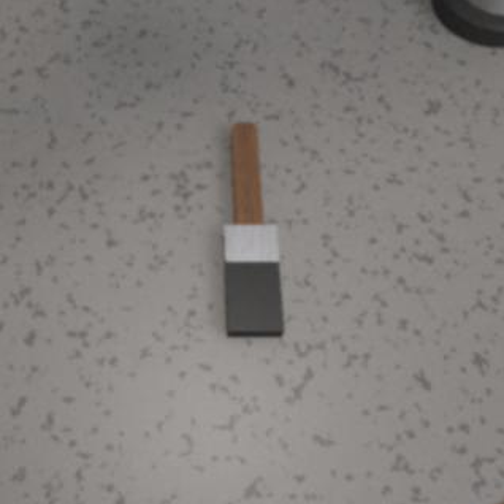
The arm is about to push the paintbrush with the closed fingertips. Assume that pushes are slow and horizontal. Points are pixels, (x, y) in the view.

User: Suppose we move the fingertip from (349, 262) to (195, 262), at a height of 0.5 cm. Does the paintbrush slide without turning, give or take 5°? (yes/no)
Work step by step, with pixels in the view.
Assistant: In the view, it goes mostly left.
The center of mass is at (249, 234).
The push's line passes below the center of mass.
Pushing left, below the center of mass, turns it clockwise.
Answer: no
